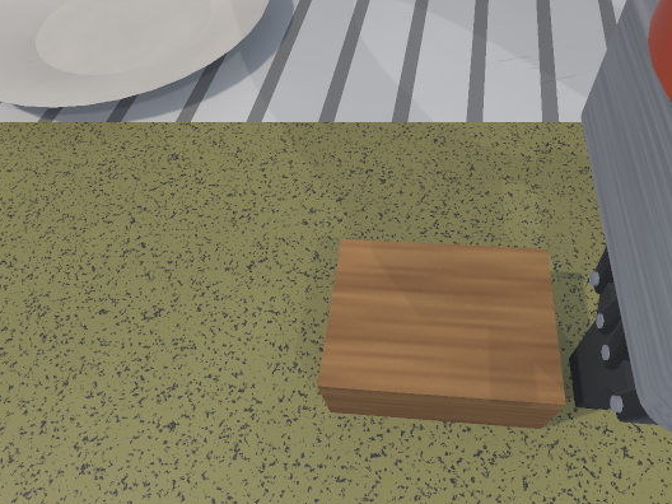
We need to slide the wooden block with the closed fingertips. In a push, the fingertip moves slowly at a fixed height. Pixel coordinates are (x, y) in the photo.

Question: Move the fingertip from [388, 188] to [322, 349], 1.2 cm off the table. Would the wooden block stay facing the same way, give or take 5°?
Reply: No.
